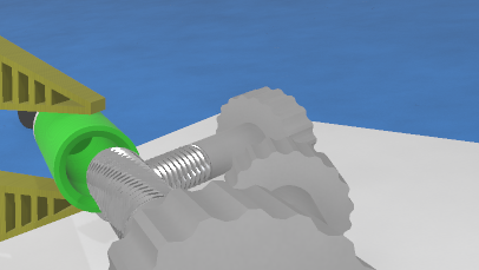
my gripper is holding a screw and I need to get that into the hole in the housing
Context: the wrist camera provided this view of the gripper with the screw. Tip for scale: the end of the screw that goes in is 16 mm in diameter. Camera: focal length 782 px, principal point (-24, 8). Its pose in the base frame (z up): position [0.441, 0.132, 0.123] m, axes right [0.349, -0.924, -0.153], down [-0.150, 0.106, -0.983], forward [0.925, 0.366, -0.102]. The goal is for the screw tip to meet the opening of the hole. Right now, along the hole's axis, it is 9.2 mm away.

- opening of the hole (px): (97, 169)
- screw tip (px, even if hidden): (116, 176)
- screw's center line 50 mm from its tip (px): (167, 239)
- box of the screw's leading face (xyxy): [88, 148, 144, 204]
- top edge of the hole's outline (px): (97, 138)
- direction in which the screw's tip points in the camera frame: [-0.02, -0.03, 1.00]
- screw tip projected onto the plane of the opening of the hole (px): (109, 168)
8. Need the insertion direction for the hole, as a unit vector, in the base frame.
[0.92, 0.38, -0.07]
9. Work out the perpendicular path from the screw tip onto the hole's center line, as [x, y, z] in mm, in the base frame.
[-1.2, 2.9, 0.2]
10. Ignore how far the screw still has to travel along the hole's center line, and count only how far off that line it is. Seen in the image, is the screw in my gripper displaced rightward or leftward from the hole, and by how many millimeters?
Rightward, 3.1 mm
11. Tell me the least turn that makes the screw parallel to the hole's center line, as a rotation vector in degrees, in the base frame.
[0, 0, 0]
